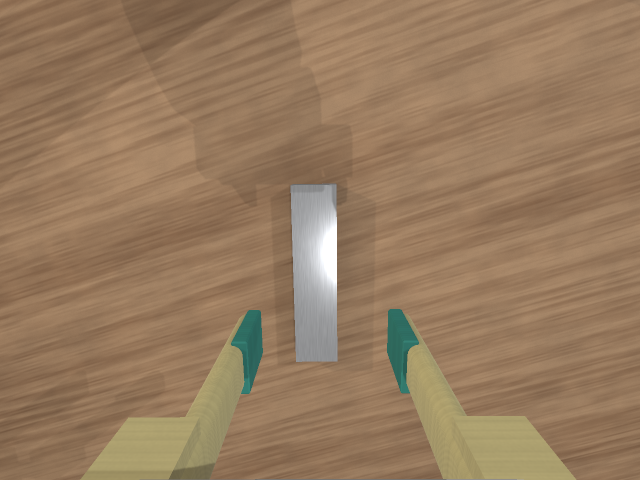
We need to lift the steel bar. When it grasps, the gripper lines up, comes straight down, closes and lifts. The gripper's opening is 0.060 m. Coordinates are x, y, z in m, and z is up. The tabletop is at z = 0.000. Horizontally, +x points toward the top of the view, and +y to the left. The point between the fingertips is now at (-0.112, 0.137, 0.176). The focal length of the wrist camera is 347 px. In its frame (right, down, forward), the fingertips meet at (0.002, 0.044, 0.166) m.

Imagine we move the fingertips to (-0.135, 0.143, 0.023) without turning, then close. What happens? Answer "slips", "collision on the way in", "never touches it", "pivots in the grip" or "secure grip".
never touches it
